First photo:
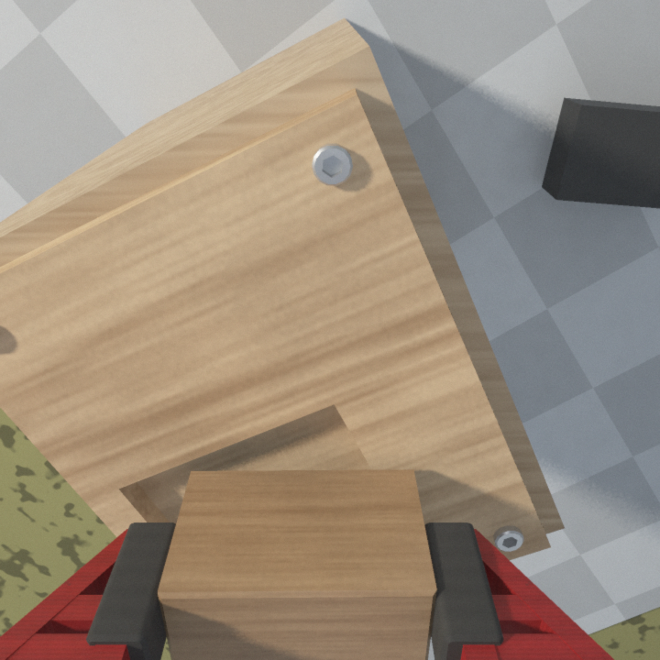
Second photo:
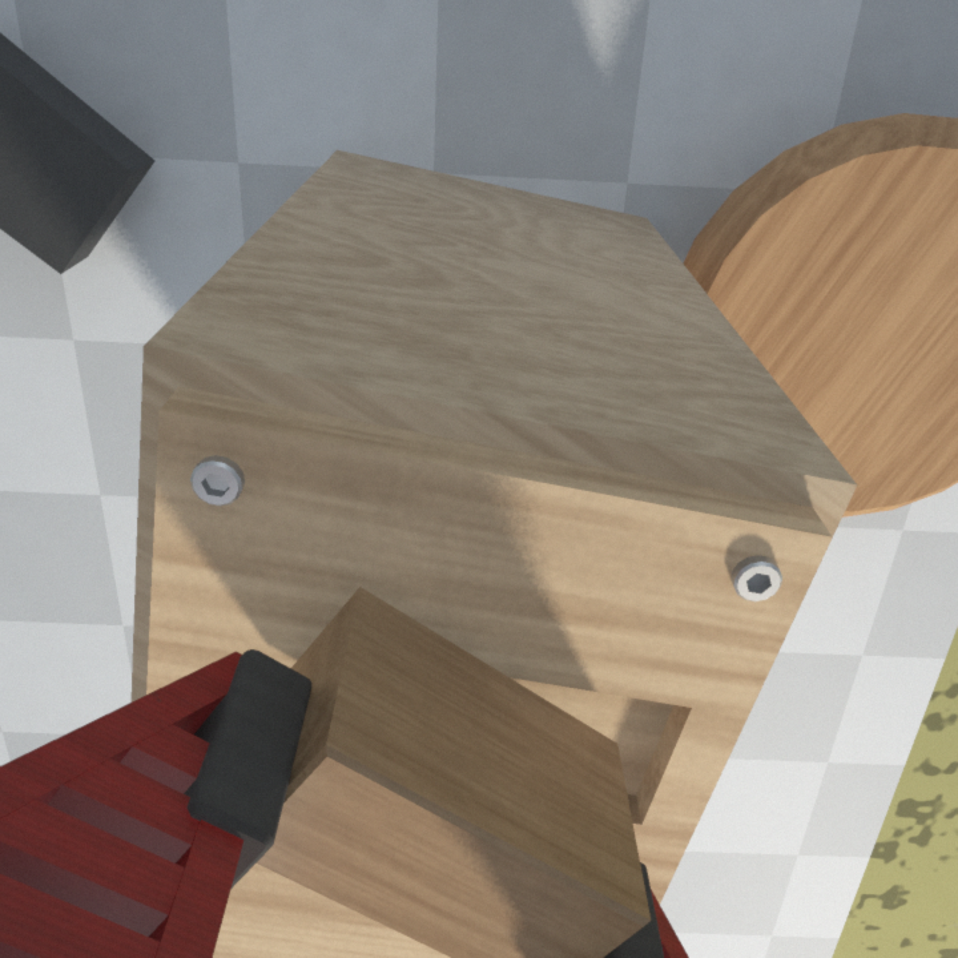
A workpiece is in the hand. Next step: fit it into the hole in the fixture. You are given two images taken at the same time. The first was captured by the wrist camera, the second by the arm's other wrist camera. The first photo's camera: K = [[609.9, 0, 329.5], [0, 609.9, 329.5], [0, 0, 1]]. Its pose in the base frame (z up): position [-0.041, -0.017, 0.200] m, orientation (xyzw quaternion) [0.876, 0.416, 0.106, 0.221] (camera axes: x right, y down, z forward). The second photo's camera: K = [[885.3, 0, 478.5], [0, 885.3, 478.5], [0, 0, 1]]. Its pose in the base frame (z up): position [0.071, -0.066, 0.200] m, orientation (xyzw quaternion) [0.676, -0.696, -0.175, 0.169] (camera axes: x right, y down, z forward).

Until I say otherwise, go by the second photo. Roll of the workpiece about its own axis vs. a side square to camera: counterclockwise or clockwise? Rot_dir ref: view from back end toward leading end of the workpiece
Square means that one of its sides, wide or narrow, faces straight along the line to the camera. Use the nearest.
Clockwise
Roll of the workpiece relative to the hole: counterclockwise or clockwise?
Clockwise
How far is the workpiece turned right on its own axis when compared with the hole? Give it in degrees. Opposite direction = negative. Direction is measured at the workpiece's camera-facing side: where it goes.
26
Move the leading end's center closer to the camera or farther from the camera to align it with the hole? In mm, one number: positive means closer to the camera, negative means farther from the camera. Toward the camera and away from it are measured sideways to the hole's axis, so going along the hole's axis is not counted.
-5.9
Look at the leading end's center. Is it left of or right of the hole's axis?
Left
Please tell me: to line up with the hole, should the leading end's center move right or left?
Right
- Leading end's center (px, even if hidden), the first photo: [303, 503]
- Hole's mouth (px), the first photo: [251, 490]
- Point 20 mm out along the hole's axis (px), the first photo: [233, 606]
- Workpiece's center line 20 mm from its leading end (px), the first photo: [299, 624]
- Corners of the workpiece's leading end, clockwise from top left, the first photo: [195, 471], [409, 469], [404, 533], [204, 535]
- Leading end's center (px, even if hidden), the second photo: [453, 708]
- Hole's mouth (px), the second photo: [504, 743]
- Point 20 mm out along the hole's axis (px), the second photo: [509, 914]
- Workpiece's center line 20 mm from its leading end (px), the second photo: [446, 878]
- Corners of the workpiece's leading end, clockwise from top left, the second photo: [362, 589], [610, 740], [531, 811], [289, 675]
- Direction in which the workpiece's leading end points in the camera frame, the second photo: [0.00, -0.46, 0.89]
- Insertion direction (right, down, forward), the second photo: [0.00, -0.47, 0.88]
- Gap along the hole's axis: 1.2 mm
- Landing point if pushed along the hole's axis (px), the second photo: [453, 700]
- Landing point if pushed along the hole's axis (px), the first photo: [303, 497]
